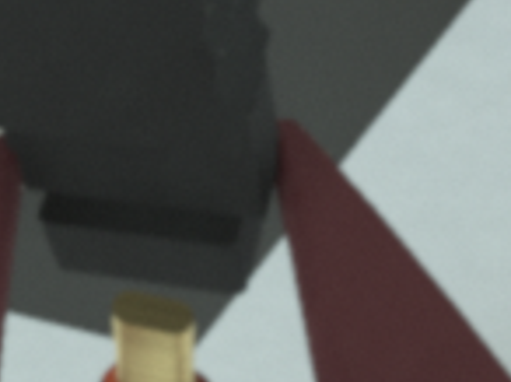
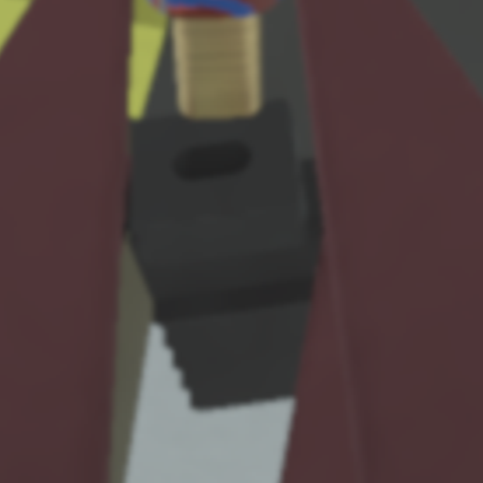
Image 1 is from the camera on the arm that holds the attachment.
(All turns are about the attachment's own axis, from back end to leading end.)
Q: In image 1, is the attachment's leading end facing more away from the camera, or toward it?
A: away
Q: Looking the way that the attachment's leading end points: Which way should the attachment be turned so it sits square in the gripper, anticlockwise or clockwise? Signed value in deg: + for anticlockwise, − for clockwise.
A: 17
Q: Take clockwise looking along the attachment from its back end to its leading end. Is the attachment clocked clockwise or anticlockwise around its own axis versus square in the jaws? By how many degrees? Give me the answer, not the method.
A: clockwise, 17°
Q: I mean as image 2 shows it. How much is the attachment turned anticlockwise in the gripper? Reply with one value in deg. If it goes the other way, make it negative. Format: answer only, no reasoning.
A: 17
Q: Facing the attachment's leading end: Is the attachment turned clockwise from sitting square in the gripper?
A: no
